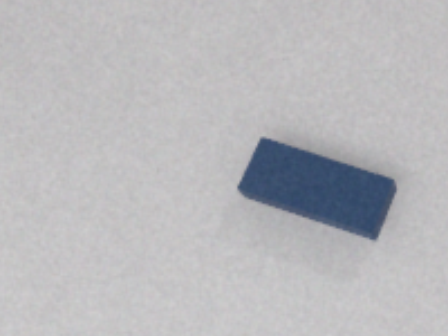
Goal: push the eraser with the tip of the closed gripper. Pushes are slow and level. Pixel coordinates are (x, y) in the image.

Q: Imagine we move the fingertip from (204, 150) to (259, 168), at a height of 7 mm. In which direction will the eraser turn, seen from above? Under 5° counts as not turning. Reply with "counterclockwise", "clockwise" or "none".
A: none
